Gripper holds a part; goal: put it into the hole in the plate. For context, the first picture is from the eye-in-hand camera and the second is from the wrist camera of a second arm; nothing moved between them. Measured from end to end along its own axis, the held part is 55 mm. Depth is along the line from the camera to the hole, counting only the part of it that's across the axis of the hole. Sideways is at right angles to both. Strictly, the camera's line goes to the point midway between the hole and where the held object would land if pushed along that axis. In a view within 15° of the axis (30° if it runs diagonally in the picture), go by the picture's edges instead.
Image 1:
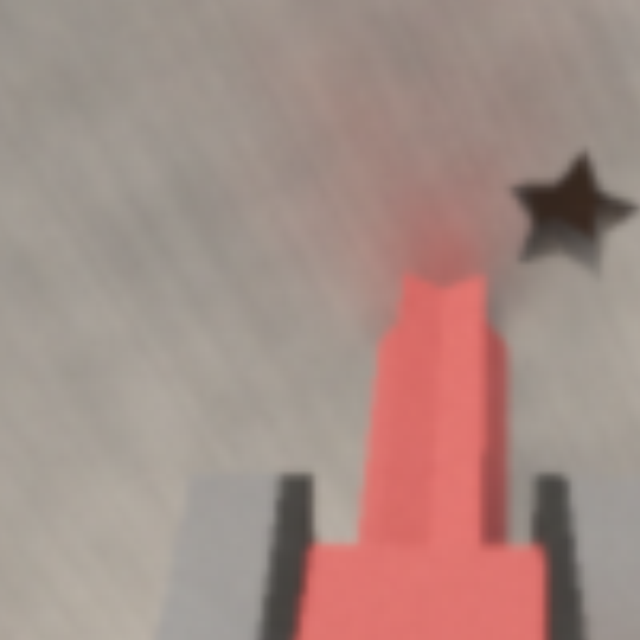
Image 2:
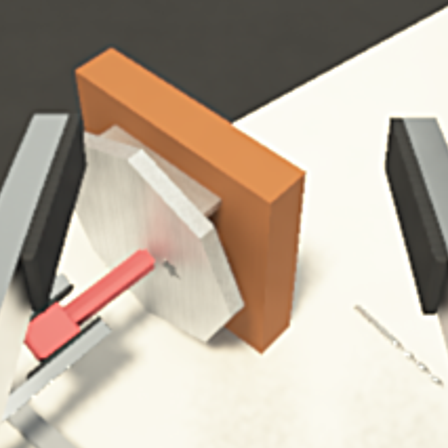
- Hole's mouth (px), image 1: (570, 216)
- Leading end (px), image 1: (443, 323)
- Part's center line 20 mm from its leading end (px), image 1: (436, 464)
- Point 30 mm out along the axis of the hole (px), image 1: (602, 416)
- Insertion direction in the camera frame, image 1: [-0.01, -0.51, 0.86]
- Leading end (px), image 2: (148, 257)
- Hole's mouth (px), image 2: (170, 269)
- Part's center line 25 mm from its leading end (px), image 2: (96, 297)
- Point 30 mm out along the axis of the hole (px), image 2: (108, 320)
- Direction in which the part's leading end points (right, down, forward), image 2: [0.69, -0.50, 0.52]
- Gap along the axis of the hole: 0 mm
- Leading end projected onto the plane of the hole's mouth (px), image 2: (148, 257)
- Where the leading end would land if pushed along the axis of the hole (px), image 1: (443, 321)
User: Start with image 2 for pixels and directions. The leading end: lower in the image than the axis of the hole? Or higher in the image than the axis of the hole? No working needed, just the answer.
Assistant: Higher
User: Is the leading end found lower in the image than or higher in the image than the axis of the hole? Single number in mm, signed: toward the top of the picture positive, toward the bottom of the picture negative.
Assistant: 8
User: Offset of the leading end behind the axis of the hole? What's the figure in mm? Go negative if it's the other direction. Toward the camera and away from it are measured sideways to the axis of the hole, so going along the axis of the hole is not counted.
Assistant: 9
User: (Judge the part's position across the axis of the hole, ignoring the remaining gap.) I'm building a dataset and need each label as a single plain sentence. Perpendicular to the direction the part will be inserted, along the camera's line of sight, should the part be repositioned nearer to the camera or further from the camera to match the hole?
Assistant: It should be repositioned nearer to the camera.
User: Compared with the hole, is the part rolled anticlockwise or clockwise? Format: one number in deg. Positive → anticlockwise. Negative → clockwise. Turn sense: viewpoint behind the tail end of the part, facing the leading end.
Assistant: -26
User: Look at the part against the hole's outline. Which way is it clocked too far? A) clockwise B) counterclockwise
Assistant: A
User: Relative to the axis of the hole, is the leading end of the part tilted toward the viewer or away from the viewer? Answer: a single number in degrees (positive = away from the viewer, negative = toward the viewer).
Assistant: -1
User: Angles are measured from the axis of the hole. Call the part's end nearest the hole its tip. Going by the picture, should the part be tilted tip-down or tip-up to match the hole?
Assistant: tip-up
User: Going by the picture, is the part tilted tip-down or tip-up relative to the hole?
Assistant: tip-down
